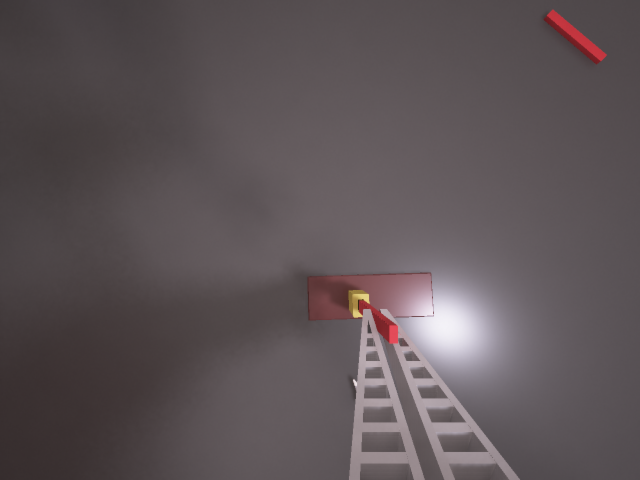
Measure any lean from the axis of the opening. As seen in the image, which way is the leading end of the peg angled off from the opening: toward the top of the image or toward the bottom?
top
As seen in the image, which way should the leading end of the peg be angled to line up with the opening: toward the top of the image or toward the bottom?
bottom
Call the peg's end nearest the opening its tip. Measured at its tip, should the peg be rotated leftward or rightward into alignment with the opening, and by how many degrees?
Rightward, 5°
